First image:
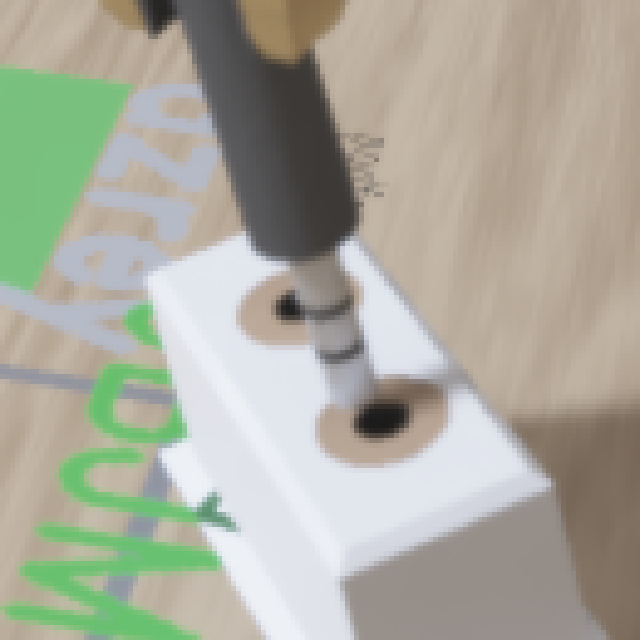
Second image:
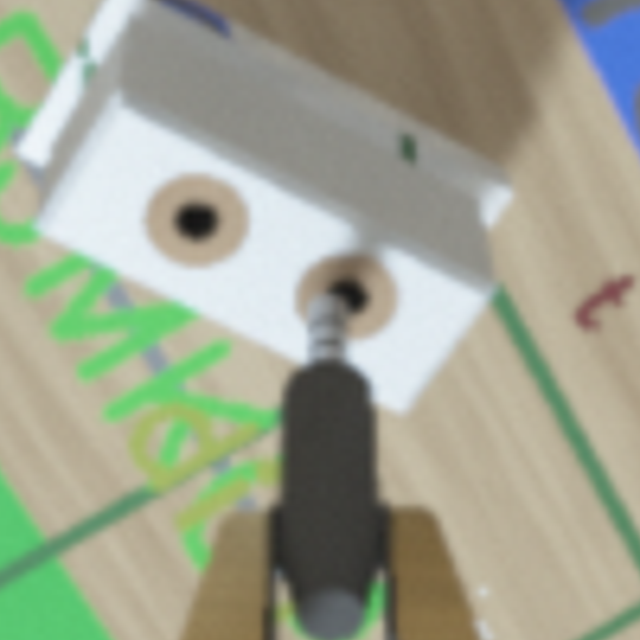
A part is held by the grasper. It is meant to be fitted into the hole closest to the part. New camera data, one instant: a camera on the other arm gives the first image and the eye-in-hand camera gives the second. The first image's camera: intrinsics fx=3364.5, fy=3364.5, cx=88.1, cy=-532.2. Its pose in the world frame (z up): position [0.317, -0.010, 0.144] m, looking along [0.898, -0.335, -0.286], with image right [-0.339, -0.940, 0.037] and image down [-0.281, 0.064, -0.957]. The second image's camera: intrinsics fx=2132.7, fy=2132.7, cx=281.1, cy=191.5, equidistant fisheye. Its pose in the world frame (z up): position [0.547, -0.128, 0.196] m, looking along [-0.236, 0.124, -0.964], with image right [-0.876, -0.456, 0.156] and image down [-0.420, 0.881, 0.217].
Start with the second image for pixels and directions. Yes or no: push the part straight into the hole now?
No. Move the part 1.8 mm right. Then slide it straight in.
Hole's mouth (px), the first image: (382, 420)
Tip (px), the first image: (355, 396)
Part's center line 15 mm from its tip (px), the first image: (301, 214)
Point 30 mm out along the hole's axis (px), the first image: (285, 42)
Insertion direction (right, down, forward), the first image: [0.24, 0.90, 0.36]
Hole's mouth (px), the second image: (347, 298)
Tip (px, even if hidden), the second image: (327, 308)
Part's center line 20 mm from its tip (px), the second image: (328, 440)
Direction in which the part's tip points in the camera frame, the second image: [0.01, -0.47, 0.88]
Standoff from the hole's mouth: 1.5 mm
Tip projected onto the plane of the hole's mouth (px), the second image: (326, 299)
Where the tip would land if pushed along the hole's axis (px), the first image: (360, 414)
